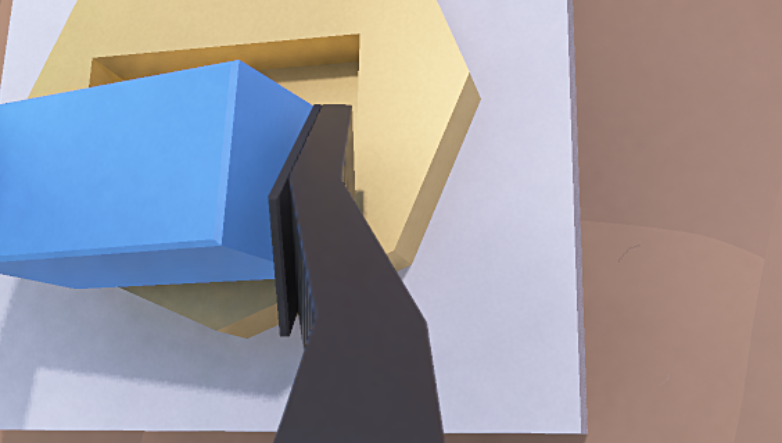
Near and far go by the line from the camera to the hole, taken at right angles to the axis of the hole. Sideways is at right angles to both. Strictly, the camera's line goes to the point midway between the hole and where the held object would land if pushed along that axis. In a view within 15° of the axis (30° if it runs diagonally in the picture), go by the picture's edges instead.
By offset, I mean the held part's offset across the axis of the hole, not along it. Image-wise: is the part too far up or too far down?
Too far down
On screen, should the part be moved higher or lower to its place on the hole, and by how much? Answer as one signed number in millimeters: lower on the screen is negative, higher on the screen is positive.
+14 mm
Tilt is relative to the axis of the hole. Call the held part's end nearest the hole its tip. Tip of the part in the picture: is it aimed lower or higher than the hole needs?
higher
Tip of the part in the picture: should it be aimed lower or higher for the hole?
lower
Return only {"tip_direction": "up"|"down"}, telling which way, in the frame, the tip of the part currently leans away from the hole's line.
{"tip_direction": "up"}
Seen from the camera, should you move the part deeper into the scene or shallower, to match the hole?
Deeper
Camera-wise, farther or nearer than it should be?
Nearer
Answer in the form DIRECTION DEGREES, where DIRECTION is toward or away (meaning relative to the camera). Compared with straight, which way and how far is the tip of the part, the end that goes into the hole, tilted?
toward 11
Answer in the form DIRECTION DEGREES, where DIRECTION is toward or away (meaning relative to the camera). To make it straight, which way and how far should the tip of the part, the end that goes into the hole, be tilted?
away 11
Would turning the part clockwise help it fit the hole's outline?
No.
